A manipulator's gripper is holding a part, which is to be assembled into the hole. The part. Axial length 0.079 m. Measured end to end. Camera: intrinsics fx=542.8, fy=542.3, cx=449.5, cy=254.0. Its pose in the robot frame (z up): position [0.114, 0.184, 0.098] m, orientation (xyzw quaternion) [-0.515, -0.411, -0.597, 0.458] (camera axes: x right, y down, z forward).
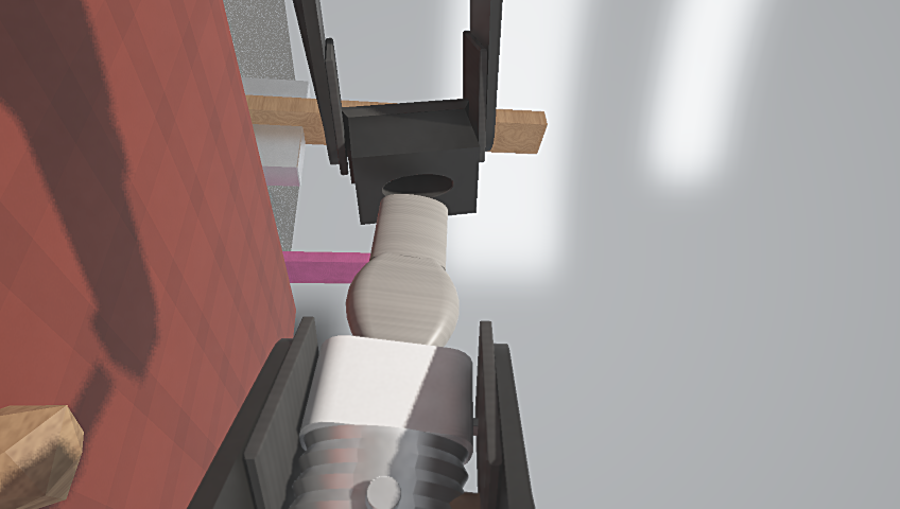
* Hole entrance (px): (418, 187)
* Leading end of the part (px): (414, 204)
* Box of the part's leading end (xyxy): [383, 193, 445, 214]
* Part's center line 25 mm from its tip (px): (406, 277)
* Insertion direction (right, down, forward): [-0.18, -0.67, 0.72]
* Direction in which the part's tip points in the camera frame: [0.02, -0.68, 0.74]
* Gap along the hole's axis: 8 mm
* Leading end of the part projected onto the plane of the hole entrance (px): (410, 184)
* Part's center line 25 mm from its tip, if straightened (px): (430, 276)
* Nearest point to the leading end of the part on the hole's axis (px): (422, 207)
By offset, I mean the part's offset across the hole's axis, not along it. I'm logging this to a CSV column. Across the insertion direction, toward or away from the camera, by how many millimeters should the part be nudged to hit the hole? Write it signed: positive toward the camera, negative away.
-1
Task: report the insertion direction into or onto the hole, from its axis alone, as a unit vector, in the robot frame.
[-0.47, 0.88, -0.09]
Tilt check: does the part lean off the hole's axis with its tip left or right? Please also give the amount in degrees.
11.3° right
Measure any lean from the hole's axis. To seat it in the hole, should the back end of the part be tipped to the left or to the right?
right
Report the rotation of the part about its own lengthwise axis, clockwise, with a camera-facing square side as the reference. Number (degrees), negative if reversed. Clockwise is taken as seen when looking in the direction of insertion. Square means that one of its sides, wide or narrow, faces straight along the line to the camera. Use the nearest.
1.9
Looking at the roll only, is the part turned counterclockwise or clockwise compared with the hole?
Clockwise
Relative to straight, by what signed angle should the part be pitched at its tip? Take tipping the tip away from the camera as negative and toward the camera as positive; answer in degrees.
+2.1°
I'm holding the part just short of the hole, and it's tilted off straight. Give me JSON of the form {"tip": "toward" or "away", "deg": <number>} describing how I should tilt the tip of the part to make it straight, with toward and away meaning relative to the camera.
{"tip": "toward", "deg": 2.1}
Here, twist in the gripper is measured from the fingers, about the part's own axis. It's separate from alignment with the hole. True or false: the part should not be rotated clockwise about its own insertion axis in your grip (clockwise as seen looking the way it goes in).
True
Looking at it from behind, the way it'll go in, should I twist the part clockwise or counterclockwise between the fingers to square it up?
counterclockwise
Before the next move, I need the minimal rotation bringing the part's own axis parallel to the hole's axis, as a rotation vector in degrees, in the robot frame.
[-10, -6, -1]
